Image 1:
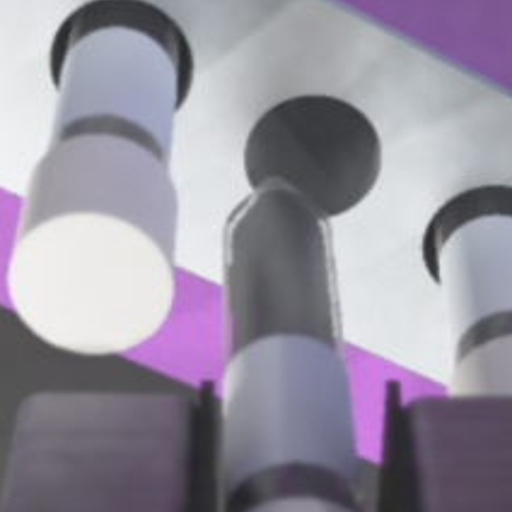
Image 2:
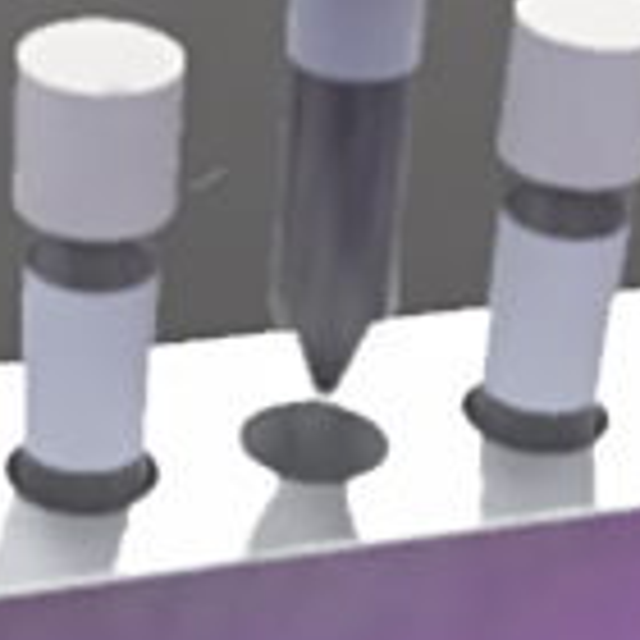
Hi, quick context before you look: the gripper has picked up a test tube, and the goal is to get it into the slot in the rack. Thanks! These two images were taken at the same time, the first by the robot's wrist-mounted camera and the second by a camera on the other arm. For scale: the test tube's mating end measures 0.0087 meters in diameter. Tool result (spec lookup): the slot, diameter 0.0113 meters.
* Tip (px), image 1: (274, 189)
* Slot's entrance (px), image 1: (312, 159)
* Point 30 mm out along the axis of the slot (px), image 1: (322, 374)
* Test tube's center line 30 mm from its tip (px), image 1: (287, 408)
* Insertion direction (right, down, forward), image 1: [0.00, -0.69, 0.73]
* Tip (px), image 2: (324, 398)
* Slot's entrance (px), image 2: (313, 440)
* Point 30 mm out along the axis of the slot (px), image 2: (352, 54)
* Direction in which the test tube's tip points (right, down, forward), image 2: [-0.04, 0.81, 0.58]
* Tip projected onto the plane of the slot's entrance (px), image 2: (322, 413)
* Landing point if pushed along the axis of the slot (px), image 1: (274, 181)

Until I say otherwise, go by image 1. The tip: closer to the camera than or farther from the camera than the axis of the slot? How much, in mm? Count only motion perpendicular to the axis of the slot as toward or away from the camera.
Farther, 1.9 mm

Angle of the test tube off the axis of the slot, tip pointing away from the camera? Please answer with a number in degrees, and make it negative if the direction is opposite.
0
